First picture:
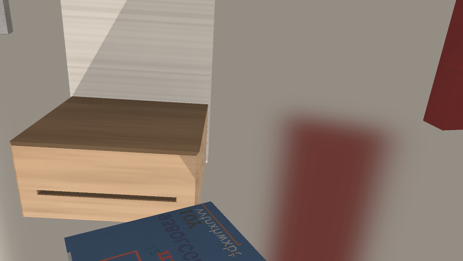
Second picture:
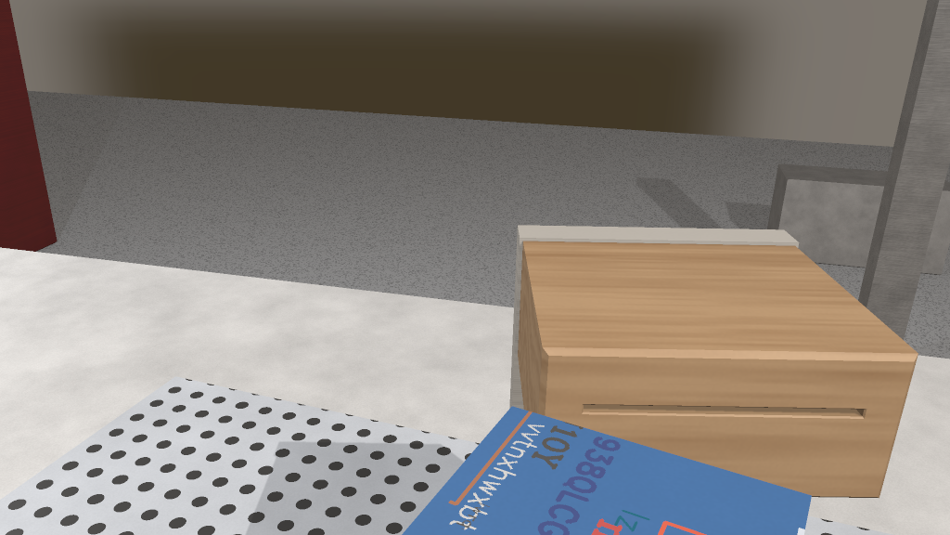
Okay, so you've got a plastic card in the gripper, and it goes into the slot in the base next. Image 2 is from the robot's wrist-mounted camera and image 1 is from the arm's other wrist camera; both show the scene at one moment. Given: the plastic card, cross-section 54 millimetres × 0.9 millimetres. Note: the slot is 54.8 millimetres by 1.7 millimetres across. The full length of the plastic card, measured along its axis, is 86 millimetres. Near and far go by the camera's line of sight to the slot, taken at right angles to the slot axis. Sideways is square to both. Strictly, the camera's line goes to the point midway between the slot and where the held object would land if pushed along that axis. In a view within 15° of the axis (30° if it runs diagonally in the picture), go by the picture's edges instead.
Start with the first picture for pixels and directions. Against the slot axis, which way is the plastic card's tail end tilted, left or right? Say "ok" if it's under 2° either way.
Right
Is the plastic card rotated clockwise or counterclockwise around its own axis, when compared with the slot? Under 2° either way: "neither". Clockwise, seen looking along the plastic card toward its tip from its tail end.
neither
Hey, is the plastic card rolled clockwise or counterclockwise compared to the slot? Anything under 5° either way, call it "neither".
neither
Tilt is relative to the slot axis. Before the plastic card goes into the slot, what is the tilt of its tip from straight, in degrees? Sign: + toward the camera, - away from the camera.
-14.9°
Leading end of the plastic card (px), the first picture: (144, 218)
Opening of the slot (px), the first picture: (107, 196)
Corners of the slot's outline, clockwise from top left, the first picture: (38, 190), (174, 197), (174, 201), (39, 194)
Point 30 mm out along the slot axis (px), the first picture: (78, 246)
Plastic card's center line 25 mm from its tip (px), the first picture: (167, 259)
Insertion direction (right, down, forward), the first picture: [0.00, -0.37, 0.93]
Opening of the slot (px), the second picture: (724, 411)
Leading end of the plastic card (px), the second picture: (648, 448)
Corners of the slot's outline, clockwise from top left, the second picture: (587, 405), (861, 409), (859, 417), (586, 413)
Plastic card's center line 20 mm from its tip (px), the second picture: (611, 518)
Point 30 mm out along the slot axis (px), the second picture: (782, 516)
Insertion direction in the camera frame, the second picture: [0.00, -0.37, 0.93]
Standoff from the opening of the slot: 13.0 mm
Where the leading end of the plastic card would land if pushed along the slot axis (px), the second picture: (634, 408)
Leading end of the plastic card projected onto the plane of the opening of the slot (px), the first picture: (151, 199)
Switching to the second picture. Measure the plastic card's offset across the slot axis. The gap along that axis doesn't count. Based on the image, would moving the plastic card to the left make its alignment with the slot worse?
Yes
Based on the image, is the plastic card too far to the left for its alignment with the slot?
Yes
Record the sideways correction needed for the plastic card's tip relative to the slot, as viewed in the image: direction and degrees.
Left, 26.5°
